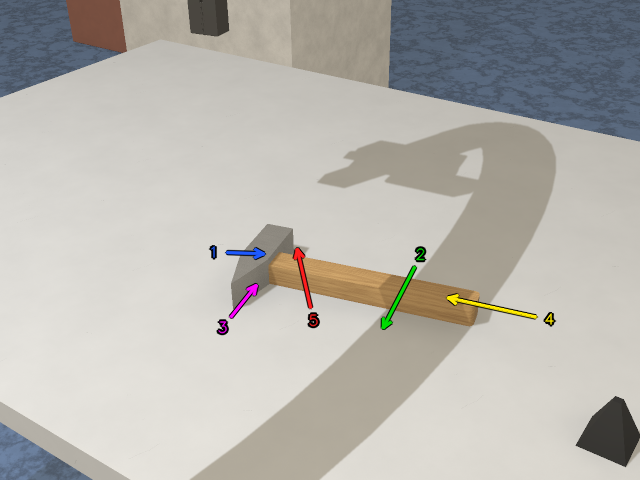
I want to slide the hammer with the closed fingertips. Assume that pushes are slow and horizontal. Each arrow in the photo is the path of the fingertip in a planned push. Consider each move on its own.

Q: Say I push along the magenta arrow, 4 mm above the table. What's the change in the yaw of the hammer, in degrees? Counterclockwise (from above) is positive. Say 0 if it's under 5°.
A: -9

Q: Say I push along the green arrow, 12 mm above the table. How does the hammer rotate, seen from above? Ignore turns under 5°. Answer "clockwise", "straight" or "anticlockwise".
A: clockwise
